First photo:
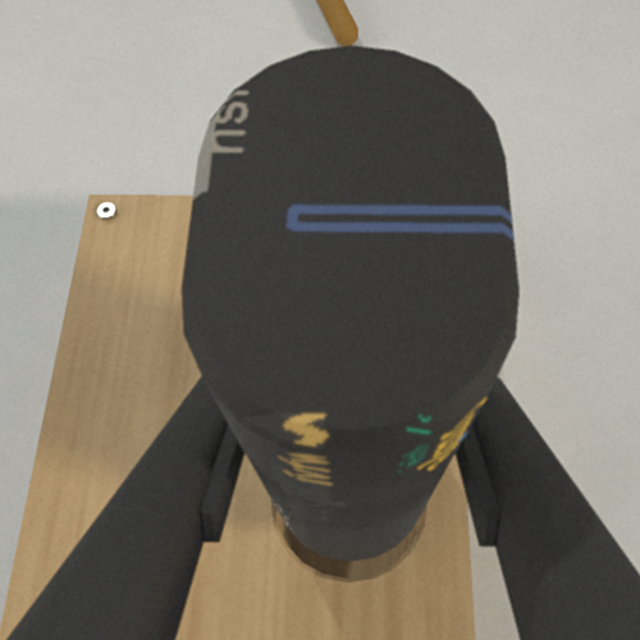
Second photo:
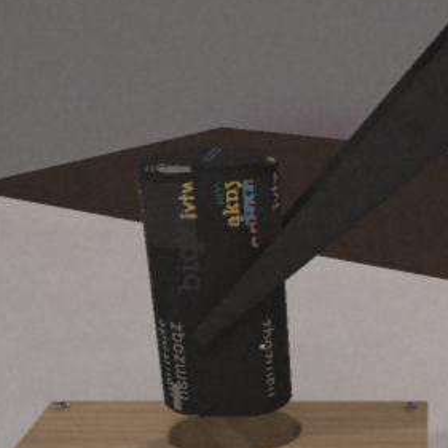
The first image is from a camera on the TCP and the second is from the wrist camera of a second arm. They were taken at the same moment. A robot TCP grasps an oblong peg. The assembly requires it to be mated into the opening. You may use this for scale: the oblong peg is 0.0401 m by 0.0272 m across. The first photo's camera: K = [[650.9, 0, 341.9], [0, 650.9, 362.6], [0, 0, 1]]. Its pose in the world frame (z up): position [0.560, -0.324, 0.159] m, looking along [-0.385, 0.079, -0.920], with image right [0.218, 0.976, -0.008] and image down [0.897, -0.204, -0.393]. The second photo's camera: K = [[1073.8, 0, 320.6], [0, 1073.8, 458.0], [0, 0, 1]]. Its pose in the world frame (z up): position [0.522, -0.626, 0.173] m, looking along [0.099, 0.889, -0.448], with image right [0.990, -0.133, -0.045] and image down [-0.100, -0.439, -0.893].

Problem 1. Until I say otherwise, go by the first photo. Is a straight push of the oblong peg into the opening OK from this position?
Yes. It's lined up and straight, so guide it straight in.

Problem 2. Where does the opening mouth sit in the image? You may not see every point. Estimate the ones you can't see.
(349, 468)

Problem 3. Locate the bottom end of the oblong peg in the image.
(350, 451)

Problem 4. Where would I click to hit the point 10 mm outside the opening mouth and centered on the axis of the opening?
(349, 455)

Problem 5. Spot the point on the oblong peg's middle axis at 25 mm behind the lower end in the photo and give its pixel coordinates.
(350, 407)

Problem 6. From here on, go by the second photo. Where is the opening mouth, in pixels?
(233, 430)

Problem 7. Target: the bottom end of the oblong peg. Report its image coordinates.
(228, 400)

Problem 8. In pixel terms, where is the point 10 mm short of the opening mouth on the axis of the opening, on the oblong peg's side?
(230, 401)

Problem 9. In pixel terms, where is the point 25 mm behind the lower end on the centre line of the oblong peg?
(221, 324)

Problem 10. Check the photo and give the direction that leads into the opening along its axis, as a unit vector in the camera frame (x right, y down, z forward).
[0.04, 0.89, 0.45]

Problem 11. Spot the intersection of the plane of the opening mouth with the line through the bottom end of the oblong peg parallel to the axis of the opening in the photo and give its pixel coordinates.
(231, 430)

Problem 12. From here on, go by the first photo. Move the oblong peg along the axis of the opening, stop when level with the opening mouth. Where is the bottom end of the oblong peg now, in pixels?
(350, 465)
